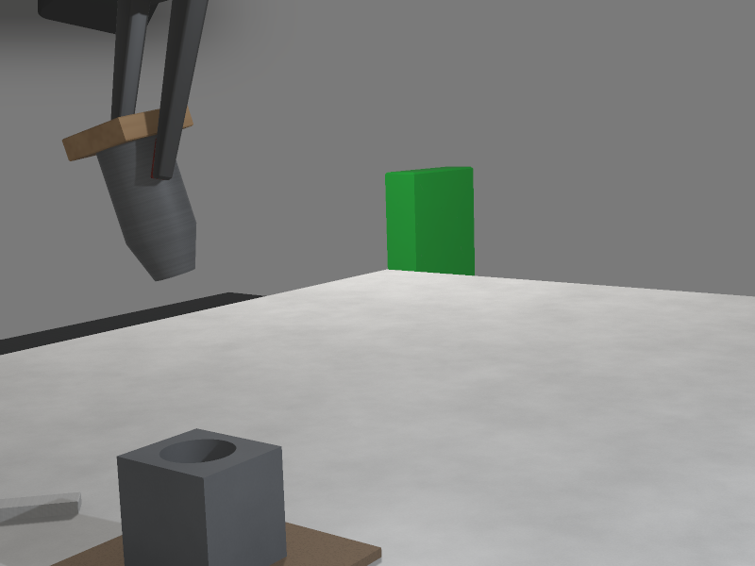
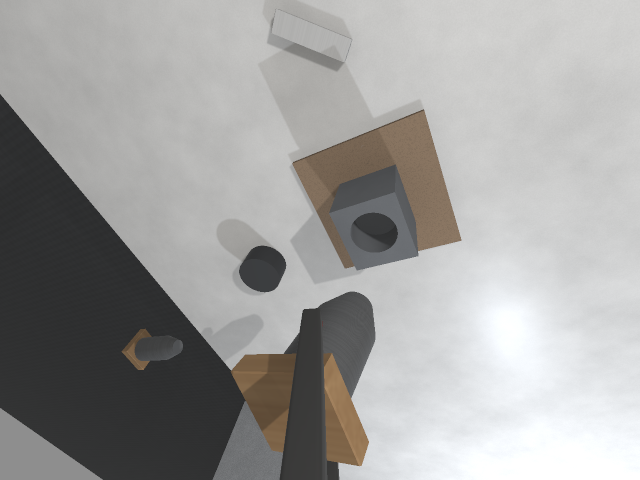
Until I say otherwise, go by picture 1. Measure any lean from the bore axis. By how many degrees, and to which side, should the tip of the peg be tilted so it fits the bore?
14.4° to the left
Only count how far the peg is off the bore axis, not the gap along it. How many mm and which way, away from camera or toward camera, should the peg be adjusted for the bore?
2.1 mm toward the camera.
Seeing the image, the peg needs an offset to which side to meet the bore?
The right
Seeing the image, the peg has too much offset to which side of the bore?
The left
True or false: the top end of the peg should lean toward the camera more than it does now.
True
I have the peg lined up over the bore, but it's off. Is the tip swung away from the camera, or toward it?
Toward the camera.
